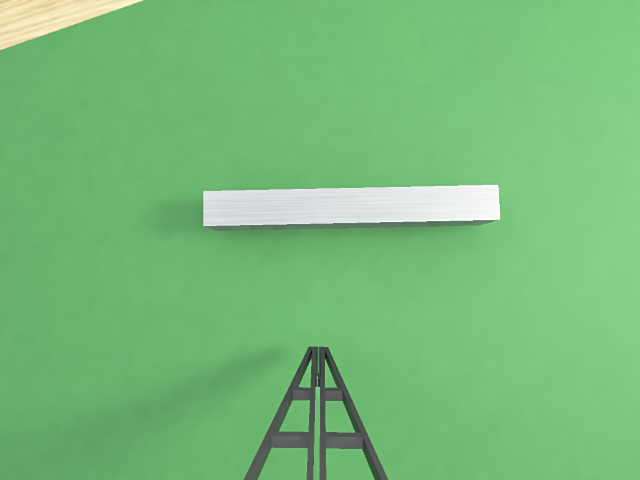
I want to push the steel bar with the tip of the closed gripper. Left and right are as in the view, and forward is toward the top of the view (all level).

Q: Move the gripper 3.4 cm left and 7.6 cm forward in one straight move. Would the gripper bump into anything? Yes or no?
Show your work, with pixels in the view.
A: Path of the gripper's tip: (318, 350) to (247, 191)
Height above the table: 1.5 cm to 1.5 cm
After 6.3 cm, a finger hits the steel bar at (258, 226).
Answer: Yes

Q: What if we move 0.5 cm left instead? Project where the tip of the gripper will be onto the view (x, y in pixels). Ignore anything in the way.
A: (306, 350)

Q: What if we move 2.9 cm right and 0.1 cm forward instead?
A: (379, 348)

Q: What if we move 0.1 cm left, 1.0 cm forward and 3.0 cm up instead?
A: (315, 339)

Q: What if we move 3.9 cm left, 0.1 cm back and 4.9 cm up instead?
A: (205, 383)

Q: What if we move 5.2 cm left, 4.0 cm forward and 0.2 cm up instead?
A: (207, 266)
